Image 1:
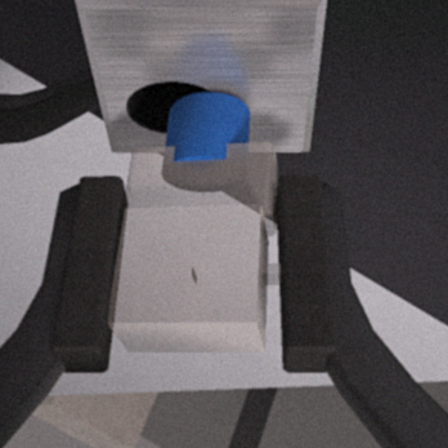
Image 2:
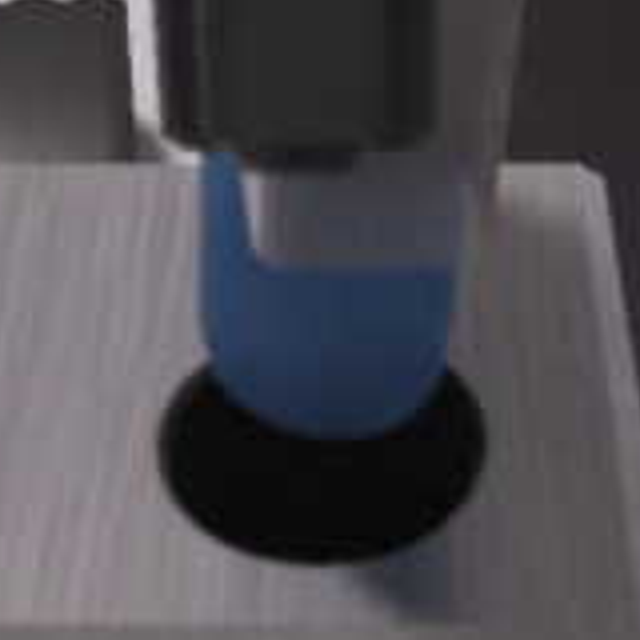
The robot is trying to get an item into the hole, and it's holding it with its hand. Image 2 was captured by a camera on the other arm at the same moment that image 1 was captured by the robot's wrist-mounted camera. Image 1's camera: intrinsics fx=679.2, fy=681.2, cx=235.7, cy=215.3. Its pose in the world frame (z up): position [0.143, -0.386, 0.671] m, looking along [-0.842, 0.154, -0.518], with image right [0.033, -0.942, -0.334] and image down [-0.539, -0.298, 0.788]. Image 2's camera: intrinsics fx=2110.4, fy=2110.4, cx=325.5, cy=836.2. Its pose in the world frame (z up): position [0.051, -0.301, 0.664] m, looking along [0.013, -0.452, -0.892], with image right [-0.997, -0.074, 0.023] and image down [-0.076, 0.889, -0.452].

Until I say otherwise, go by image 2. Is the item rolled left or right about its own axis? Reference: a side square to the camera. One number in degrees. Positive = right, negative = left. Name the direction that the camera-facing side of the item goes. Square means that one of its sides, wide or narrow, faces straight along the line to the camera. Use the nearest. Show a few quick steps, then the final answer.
Across its tip, its midline runs from (205, 340) to (436, 337)
Square to the camera, that would run from (205, 330) to (438, 347)
So it's rolled about 8° right
Answer: +8

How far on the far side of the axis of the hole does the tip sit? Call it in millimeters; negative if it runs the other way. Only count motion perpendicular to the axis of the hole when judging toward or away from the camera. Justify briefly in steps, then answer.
Image 2: tip at (321, 338), hole at (321, 436)
Image 1: tip at (210, 111), hole at (174, 109)
Let g be the gap along the axis, d the offset away from image 2's camera, and s the offset to the right in image 2
s ≈ 0.1 mm
In image 2 it looks 3.9 mm out along the axis: 0.84 g + 0.54 d = 3.9
In image 1 it looks 6.1 mm across the axis (right is positive): 0.99 d + 0.17 s = 6.1
Solving: g = 0.7 mm, d = 6.1 mm
Answer: +6.1

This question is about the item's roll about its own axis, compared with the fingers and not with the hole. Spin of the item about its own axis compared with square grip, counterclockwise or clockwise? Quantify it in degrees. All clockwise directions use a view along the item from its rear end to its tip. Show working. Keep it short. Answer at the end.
Across its tip, its midline runs from (205, 340) to (436, 337)
Square in the fingers, that would run from (205, 331) to (438, 346)
So it's rolled about 8° counterclockwise
Answer: 8° counterclockwise

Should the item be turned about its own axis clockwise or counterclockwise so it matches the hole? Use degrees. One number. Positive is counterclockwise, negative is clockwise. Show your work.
Across its tip, its midline runs from (205, 340) to (436, 337)
Matched to the hole, that would run from (205, 331) to (438, 345)
So it's rolled about 7° counterclockwise
Answer: -7

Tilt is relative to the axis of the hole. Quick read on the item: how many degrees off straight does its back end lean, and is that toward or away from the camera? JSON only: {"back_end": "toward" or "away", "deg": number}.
{"back_end": "toward", "deg": 3}

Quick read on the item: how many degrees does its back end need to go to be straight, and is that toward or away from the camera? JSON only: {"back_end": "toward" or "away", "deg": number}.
{"back_end": "away", "deg": 3}
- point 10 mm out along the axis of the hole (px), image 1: (171, 152)
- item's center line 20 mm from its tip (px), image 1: (200, 209)
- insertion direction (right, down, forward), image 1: [0.00, -0.81, 0.59]
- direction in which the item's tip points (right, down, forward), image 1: [0.05, -0.85, 0.53]
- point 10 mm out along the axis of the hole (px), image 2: (318, 196)
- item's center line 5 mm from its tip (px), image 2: (329, 228)
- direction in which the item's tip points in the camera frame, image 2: [-0.06, 0.68, 0.73]
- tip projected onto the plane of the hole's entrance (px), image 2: (322, 352)
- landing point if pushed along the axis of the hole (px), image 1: (210, 108)

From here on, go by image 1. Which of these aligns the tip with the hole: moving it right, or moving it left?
left

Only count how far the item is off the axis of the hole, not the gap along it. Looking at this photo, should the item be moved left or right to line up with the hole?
It should be moved left.

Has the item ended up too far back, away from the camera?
No

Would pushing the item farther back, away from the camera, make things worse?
No

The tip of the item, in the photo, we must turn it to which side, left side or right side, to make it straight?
left

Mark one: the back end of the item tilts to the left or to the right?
left
